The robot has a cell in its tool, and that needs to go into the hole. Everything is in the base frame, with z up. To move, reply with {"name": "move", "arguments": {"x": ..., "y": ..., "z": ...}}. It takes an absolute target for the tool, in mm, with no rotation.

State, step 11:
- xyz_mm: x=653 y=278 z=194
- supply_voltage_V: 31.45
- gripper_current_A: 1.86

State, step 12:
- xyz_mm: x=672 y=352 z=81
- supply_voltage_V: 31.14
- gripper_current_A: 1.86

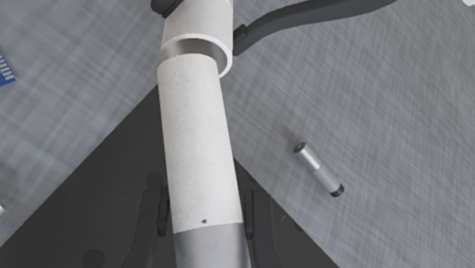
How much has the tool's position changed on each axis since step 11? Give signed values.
x=19 y=74 z=-113
